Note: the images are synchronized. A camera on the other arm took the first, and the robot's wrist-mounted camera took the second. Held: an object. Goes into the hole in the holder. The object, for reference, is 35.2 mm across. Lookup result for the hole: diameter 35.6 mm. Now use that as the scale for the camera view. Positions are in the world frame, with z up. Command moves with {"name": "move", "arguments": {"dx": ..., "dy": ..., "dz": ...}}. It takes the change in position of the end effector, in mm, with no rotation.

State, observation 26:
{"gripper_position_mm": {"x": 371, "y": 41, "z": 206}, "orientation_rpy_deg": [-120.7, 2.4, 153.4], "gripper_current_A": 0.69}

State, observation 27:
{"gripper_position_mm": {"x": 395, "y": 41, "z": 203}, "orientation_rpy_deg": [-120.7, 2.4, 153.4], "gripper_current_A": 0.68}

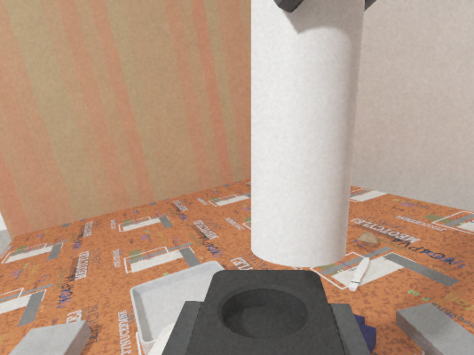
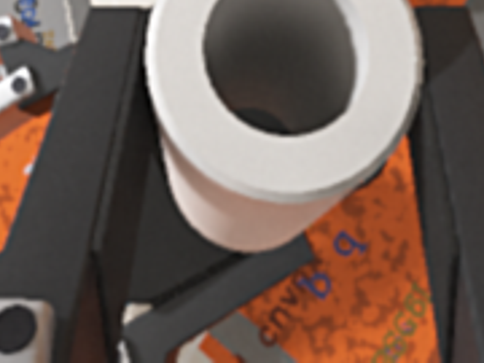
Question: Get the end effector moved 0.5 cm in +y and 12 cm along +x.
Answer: {"name": "move", "arguments": {"dx": 120, "dy": 5, "dz": 0}}
